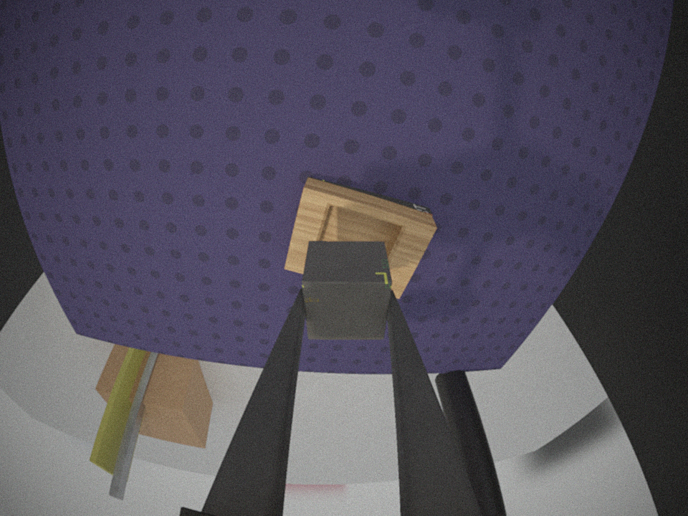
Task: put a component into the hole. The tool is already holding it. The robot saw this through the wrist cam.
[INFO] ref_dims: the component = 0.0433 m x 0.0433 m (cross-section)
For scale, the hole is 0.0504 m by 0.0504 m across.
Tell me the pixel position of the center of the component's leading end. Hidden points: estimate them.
[346, 270]
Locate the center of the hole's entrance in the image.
[355, 248]
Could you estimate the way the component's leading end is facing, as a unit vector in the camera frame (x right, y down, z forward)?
[0.00, -0.58, 0.81]
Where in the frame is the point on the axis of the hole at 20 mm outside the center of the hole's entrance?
[354, 265]
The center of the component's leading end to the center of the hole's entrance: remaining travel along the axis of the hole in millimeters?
27.9 mm
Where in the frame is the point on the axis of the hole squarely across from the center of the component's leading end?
[354, 272]
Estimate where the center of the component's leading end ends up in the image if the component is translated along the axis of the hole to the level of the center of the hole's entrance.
[347, 245]
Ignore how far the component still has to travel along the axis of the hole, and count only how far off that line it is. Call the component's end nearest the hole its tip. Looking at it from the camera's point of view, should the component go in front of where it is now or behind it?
behind
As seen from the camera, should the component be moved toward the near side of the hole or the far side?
far
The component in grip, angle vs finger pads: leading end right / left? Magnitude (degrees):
1.2° left
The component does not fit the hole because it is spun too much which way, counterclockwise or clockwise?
counterclockwise
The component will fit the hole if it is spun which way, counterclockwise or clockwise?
clockwise
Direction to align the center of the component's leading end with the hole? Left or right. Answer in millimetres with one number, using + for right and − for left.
5.1
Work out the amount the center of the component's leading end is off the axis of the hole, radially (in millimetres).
5.3
